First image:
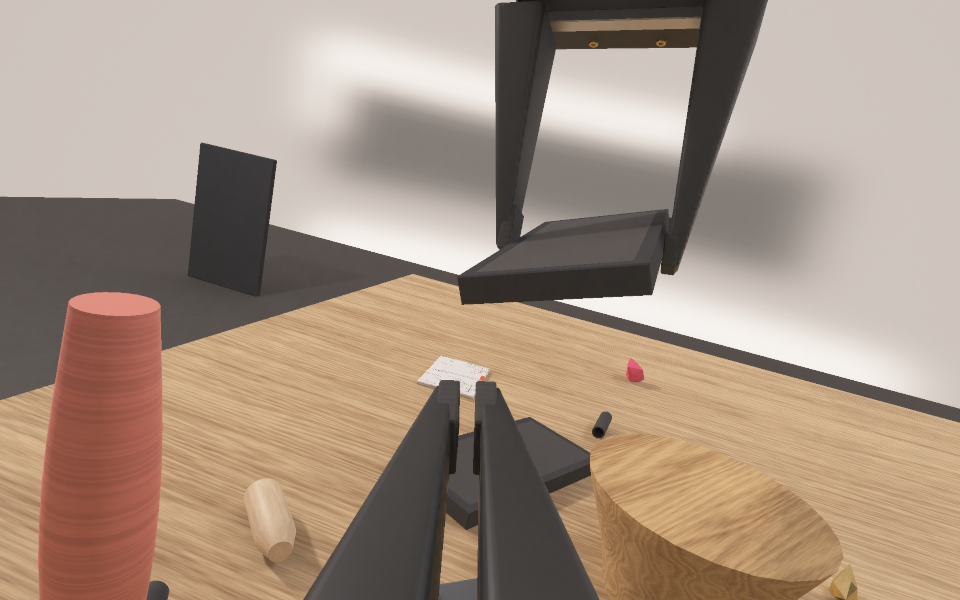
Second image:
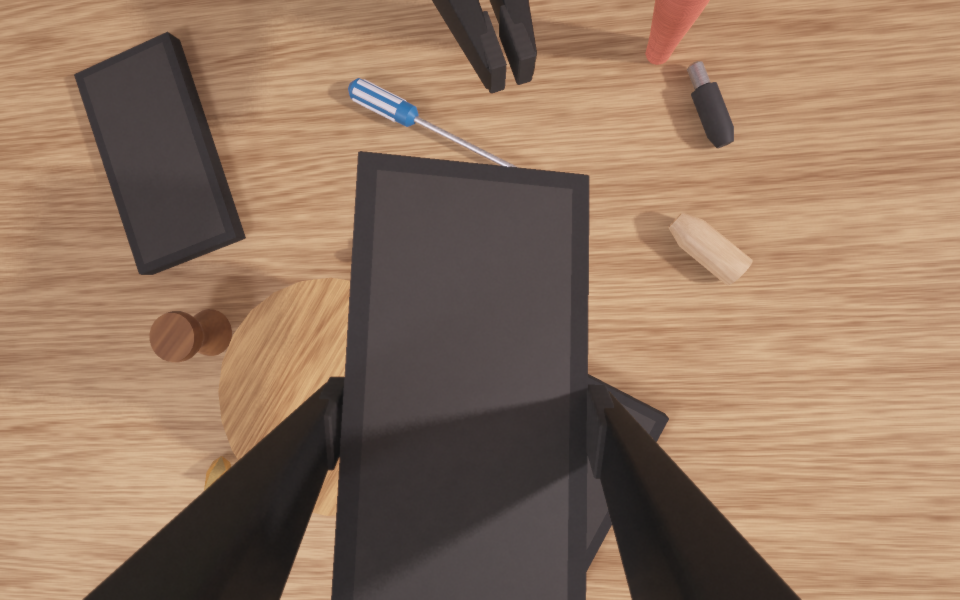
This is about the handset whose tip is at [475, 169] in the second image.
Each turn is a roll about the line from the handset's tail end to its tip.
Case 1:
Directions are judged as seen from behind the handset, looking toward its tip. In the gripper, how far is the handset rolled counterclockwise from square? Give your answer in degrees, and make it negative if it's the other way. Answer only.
-11
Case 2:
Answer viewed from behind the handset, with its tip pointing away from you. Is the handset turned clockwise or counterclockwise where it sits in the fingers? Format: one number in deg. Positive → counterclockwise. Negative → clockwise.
-11
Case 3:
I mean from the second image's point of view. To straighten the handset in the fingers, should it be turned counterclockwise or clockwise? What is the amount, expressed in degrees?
counterclockwise, 11°
